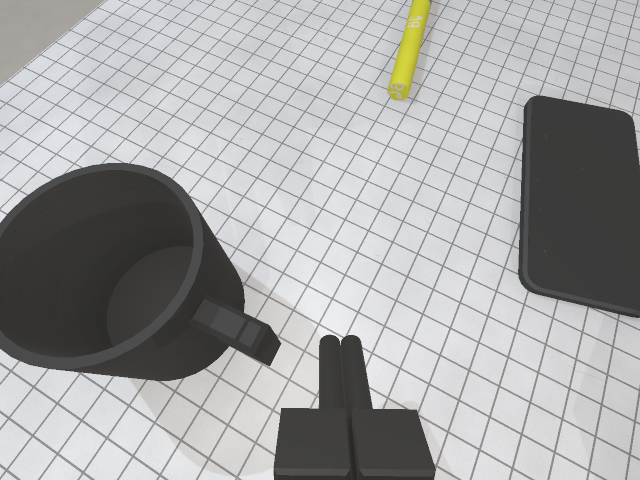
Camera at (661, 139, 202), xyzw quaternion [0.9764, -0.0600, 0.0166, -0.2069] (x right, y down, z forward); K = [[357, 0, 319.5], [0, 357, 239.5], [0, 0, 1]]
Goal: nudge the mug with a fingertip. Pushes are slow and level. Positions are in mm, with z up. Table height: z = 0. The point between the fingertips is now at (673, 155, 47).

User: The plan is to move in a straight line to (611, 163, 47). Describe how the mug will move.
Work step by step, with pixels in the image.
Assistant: The push goes from (339, 354) to (188, 353).
In the image, it goes mostly left.
The center of mass is at (159, 295). Projected to the push's height, it's at (148, 287).
The push's line passes below the center of mass.
Pushing left, below the center of mass, turns it clockwise.
Answer: It slides, and turns clockwise by about 20° (seen from above).

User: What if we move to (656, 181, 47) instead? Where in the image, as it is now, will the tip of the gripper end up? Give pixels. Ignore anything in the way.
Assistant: (293, 298)

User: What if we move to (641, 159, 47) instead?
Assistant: (263, 352)

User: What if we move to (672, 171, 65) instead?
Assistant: (333, 306)

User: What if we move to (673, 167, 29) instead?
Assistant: (334, 332)

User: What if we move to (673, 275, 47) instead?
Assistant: (307, 128)

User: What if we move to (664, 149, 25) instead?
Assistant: (320, 374)
